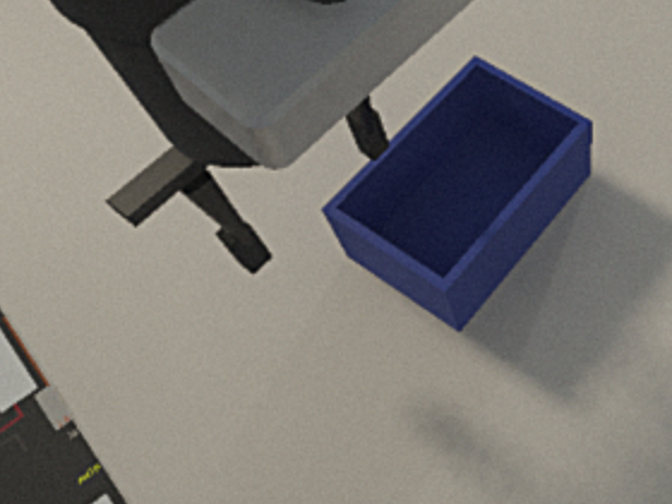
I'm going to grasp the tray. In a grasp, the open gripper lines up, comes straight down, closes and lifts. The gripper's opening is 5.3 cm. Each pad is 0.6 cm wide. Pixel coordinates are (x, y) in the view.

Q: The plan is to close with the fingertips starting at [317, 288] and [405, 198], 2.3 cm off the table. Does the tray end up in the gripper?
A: Yes
